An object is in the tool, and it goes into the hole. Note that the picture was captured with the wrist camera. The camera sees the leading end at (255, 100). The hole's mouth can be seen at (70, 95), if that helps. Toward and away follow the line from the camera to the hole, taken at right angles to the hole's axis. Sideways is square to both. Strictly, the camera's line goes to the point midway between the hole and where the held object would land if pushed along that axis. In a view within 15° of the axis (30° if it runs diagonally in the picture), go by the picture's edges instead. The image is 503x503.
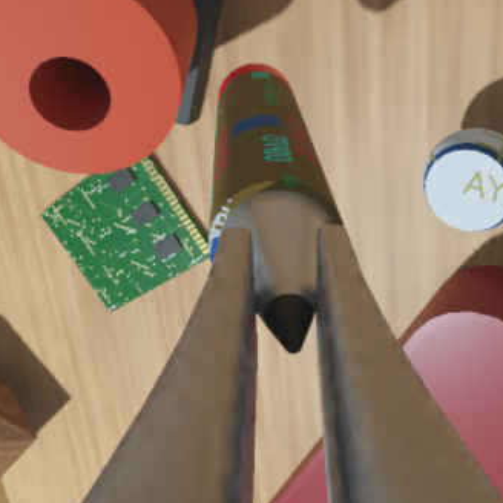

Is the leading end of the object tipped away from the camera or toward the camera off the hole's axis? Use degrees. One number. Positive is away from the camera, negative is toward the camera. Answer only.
+12
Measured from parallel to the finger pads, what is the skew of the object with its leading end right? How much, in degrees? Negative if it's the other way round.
-4
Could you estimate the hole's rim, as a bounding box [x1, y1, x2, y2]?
[28, 57, 111, 131]
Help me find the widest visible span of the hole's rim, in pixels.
86 px
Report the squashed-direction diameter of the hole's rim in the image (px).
70 px
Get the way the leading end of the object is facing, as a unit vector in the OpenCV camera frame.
[-0.11, -0.39, 0.91]
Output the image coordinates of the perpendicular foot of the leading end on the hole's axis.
(66, 101)
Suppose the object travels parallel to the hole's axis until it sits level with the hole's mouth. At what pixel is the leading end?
(256, 94)
